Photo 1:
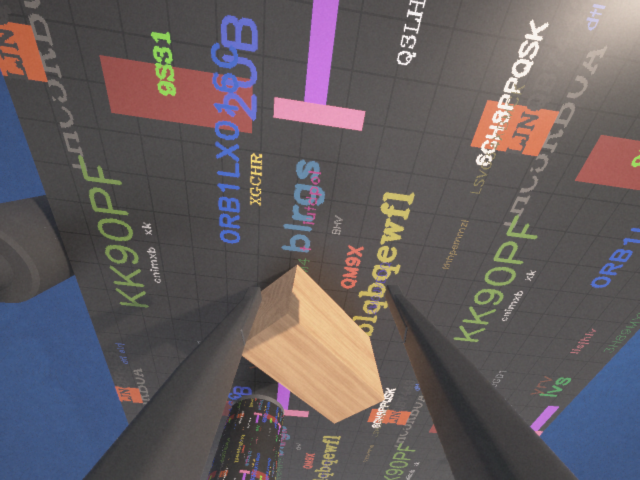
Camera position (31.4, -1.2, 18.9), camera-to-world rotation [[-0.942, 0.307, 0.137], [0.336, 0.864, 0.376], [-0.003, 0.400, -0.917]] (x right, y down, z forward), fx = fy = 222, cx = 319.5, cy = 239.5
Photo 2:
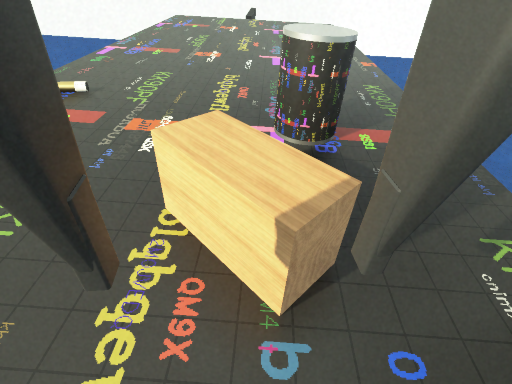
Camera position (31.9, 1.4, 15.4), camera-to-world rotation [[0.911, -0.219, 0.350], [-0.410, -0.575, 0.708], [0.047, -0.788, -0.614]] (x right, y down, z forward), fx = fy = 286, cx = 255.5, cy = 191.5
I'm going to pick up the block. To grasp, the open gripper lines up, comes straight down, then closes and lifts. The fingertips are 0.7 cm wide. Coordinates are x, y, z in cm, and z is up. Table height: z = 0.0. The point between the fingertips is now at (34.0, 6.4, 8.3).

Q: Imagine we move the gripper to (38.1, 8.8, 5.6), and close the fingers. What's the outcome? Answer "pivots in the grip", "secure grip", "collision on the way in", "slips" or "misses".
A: slips

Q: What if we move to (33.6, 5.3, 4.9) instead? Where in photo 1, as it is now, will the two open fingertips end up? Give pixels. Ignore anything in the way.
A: (271, 250) and (373, 248)

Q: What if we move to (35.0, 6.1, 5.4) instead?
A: (256, 269) and (359, 267)

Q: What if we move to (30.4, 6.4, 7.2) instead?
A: (319, 266) and (438, 264)

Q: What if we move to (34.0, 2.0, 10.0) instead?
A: (208, 241) and (373, 238)

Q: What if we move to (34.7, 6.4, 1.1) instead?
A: (273, 245) and (355, 243)

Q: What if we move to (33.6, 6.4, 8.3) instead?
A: (267, 291) and (391, 289)

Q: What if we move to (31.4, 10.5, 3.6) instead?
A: (324, 288) and (411, 287)

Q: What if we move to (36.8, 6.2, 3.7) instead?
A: (241, 265) and (333, 264)
